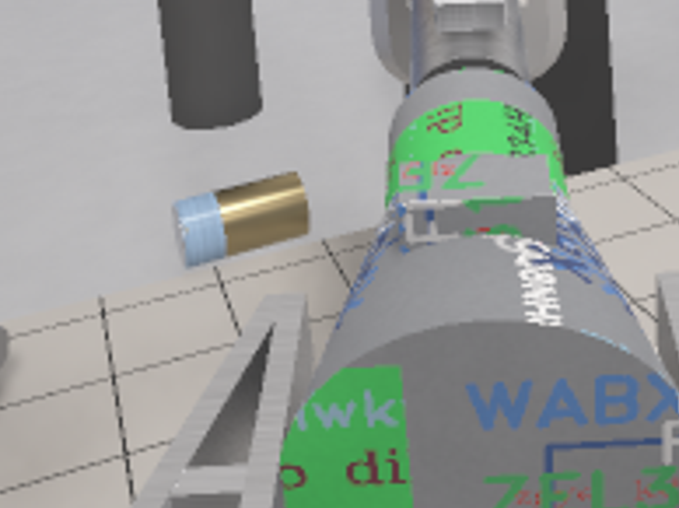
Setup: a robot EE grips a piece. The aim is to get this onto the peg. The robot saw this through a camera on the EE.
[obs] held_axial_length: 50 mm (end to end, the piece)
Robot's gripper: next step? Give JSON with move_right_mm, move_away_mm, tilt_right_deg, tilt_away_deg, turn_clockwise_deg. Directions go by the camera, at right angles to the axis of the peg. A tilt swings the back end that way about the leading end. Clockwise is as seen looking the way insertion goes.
{"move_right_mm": 0.0, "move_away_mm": 0.0, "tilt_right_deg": 0, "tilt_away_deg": 0, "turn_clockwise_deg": 0}
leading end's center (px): [473, 139]
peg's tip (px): [471, 111]
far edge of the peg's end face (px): [474, 163]
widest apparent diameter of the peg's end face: 125 px
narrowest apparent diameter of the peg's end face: 105 px
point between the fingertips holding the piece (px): [483, 316]
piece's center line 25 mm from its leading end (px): [481, 280]
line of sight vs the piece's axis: 36 degrees
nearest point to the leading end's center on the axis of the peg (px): [473, 139]
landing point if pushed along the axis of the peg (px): [471, 111]
